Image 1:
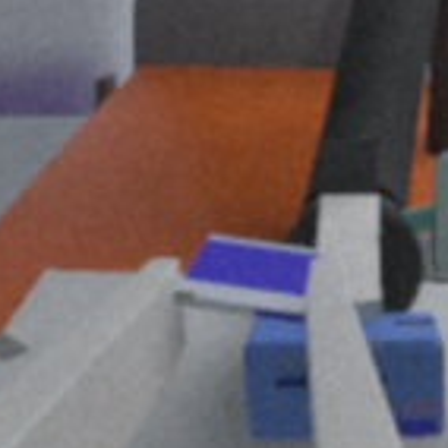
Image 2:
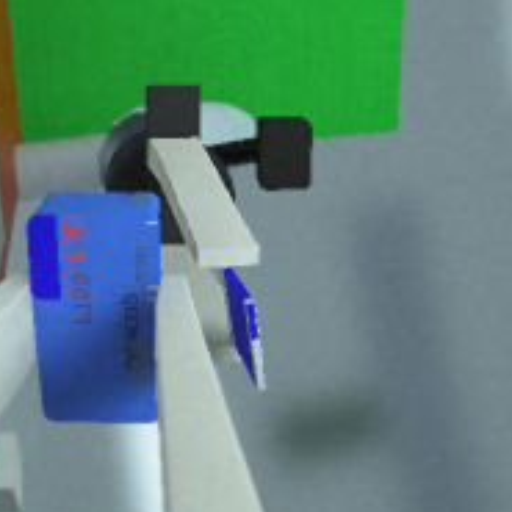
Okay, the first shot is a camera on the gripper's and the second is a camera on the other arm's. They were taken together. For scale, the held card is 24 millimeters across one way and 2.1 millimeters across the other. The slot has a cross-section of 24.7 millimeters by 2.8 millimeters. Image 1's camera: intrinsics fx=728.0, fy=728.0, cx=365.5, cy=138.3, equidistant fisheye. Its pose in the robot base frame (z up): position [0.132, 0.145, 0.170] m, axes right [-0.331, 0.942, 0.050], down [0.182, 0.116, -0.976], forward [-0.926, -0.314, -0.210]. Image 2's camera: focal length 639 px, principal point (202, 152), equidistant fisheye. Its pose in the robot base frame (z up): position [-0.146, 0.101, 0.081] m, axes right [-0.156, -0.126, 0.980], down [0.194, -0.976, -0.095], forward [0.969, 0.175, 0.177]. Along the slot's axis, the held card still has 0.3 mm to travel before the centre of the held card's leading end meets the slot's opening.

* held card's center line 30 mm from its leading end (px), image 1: (243, 305)
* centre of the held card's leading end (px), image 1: (265, 247)
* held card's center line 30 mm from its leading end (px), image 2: (229, 301)
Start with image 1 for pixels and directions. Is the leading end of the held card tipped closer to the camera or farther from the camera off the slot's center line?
closer
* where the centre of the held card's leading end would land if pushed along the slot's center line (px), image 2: (256, 348)
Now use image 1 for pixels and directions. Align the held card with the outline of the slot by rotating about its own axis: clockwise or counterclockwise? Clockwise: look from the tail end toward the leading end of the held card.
counterclockwise
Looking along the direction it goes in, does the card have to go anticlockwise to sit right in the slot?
Yes
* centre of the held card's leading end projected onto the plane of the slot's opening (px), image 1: (265, 247)
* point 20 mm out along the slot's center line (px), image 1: (326, 421)
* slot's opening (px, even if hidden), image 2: (121, 300)
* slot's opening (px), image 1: (330, 382)
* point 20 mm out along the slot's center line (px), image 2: (126, 270)
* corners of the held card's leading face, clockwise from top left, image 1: (210, 234), (321, 250), (320, 259), (209, 244)
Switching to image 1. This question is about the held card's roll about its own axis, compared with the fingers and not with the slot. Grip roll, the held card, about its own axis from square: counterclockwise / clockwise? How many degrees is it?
clockwise, 9°
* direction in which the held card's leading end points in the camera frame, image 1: [0.00, -0.19, 0.98]
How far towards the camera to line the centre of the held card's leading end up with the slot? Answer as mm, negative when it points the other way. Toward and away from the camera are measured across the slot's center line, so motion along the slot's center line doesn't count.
-26.8
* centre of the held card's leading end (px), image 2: (256, 347)
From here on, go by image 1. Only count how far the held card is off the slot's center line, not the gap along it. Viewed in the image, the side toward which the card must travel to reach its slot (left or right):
Right
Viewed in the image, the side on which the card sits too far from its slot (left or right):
Left
